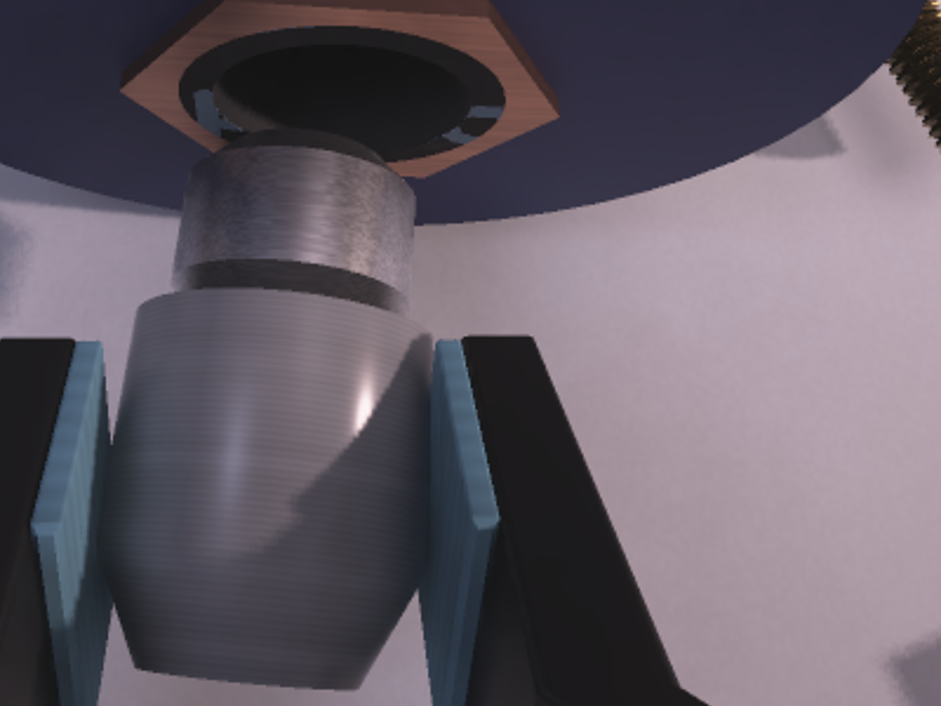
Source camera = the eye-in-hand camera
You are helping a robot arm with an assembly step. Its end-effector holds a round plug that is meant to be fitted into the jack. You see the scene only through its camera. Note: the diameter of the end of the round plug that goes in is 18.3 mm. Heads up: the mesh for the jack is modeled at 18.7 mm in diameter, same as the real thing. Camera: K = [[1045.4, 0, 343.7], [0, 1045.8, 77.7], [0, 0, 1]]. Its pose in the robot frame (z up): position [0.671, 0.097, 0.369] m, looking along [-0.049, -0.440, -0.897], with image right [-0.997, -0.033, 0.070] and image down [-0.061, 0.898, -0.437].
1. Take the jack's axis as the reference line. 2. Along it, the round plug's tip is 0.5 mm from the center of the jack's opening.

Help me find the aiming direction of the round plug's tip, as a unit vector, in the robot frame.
[-0.05, -1.00, -0.03]
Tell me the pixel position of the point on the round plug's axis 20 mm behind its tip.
(276, 415)
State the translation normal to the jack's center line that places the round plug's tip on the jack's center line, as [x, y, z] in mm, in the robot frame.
[-2.2, 0.0, 10.5]
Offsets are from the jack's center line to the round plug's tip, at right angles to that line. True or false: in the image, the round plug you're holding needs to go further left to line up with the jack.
False
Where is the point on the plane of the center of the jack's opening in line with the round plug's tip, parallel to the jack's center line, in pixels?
(305, 156)
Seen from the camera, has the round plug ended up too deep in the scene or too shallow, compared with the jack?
Too deep
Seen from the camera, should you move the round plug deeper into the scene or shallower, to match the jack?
Shallower
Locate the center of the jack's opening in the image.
(341, 104)
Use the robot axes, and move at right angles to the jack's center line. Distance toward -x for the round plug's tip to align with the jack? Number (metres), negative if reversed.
0.0022
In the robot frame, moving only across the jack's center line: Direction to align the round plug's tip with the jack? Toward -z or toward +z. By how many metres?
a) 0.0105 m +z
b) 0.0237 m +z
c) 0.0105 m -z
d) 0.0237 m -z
a
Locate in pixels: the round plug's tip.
(305, 162)
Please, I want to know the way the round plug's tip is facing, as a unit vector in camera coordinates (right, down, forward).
[0.09, -0.88, 0.47]
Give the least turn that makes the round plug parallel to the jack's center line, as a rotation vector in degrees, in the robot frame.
[-2, 0, 3]
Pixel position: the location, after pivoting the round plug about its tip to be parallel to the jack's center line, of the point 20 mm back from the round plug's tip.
(291, 418)
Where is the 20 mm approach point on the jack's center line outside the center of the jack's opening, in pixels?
(331, 387)
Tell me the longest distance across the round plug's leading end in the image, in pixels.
157
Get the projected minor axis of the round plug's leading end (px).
62
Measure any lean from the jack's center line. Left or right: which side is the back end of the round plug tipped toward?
Left
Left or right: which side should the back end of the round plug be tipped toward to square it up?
Right
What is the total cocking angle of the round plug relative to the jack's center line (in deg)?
4
